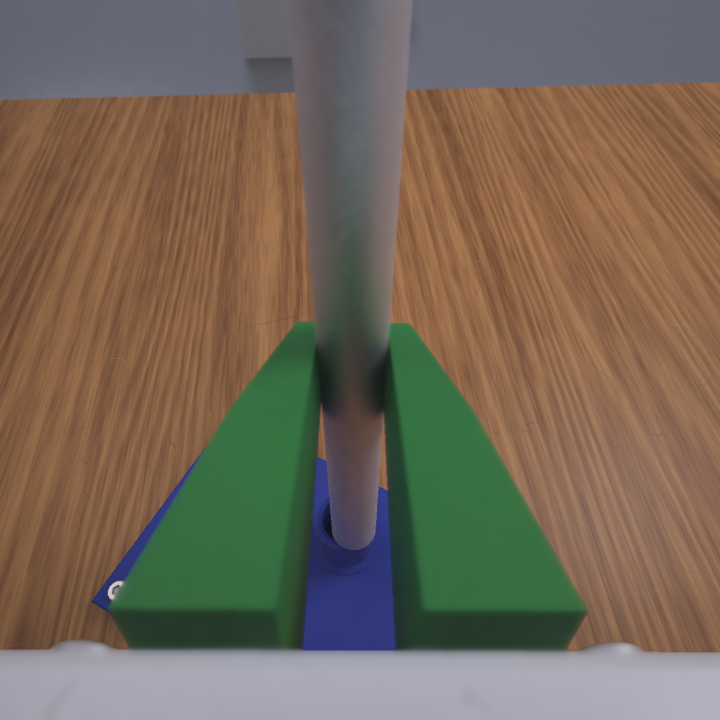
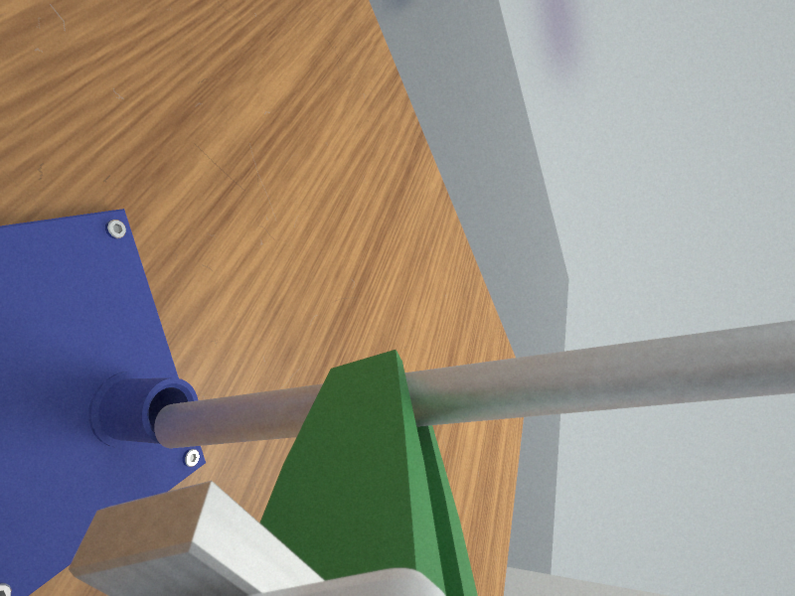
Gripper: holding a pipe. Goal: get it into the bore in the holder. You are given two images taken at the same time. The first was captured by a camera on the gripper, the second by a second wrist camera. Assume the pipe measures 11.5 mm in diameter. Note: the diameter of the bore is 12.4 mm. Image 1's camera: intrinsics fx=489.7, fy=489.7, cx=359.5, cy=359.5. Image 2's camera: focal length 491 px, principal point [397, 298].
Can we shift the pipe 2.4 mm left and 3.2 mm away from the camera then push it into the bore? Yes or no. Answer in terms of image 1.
No. Swing the pipe's tail end 8° toward the camera, pivoting on its tip. Then make that move, and guide it straight in.
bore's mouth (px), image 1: [345, 517]
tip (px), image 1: [353, 528]
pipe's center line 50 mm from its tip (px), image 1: [352, 416]
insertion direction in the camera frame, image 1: [-0.02, 0.57, 0.82]
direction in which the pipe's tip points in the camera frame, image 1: [-0.01, 0.68, 0.73]
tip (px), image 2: [172, 425]
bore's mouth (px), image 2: [172, 410]
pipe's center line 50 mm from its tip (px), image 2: [332, 408]
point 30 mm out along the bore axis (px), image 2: [254, 414]
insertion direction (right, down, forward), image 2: [-0.88, 0.08, 0.47]
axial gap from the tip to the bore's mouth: 0.9 mm
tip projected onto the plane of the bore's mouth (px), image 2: [170, 425]
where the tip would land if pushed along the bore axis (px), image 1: [353, 529]

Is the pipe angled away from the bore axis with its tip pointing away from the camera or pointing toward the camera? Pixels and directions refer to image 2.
toward

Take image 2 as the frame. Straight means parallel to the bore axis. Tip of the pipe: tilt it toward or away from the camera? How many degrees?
Away, 3°
